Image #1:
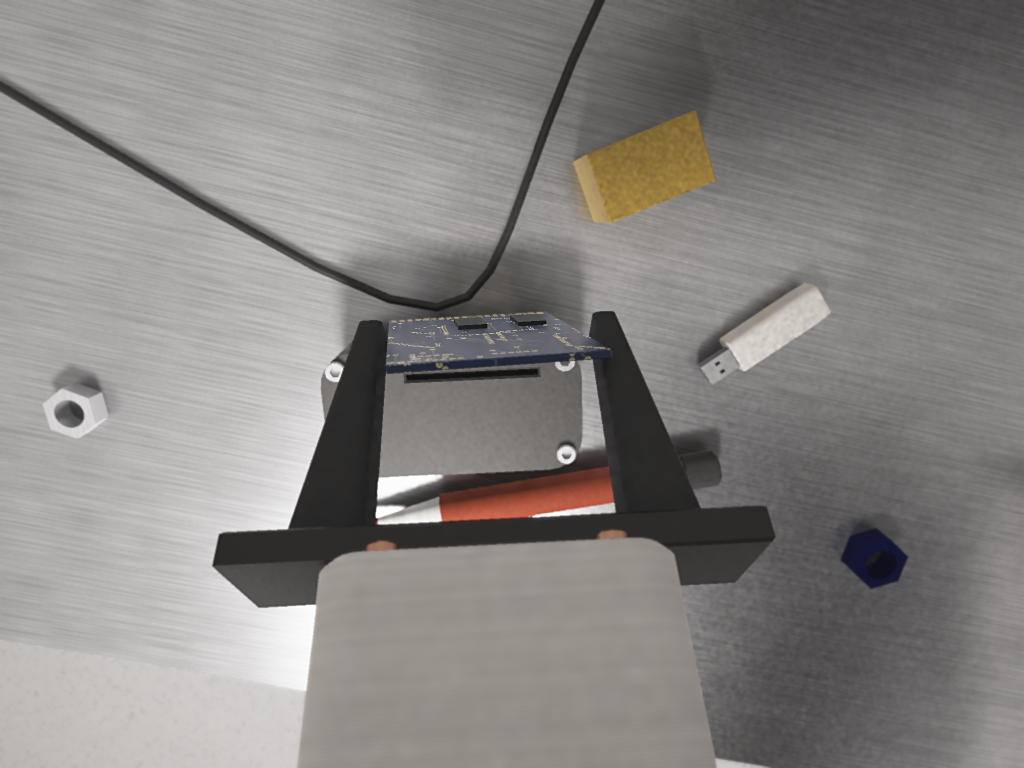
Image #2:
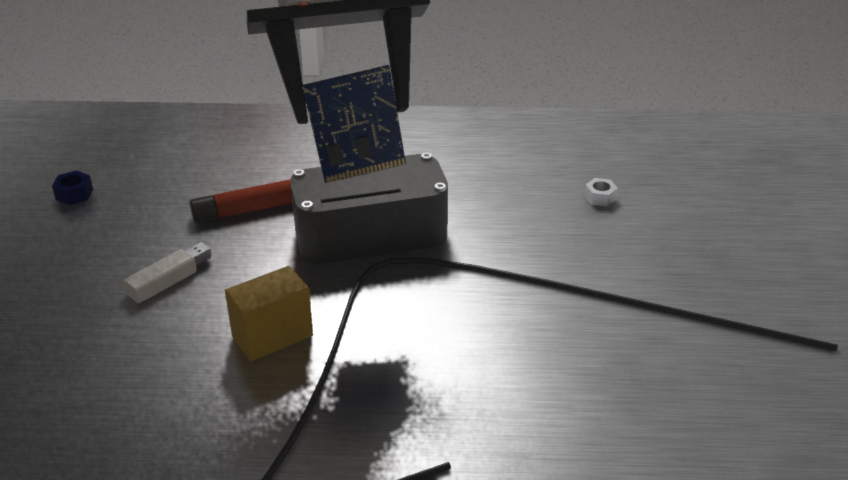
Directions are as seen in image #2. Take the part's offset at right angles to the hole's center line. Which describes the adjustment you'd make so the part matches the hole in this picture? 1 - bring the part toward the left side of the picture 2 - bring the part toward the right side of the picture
1

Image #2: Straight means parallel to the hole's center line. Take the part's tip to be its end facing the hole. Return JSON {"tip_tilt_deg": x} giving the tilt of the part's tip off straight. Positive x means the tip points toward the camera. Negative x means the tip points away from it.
{"tip_tilt_deg": -2}

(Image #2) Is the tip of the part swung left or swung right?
It's swung right.

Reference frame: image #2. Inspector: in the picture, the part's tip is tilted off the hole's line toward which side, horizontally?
Right

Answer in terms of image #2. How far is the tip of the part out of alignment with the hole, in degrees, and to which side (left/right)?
7 degrees, right

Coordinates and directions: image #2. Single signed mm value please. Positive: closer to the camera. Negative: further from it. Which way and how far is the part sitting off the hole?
22

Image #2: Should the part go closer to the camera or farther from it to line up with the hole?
Farther
